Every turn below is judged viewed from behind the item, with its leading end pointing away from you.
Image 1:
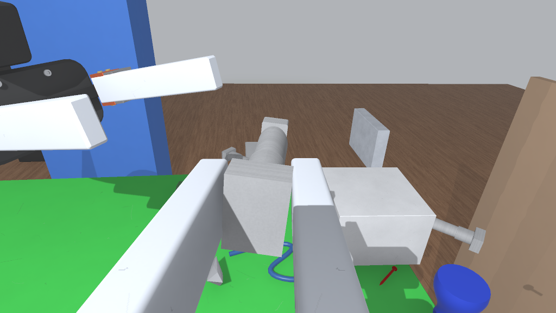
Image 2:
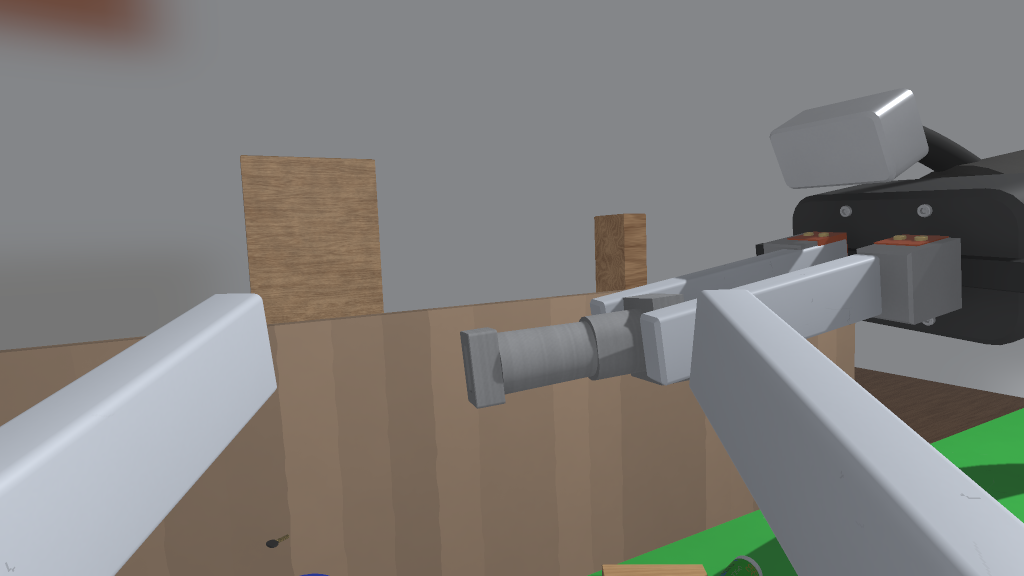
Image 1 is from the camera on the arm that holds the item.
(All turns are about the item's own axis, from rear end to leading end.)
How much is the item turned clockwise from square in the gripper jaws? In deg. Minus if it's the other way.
7
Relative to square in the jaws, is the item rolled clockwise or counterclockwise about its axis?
clockwise
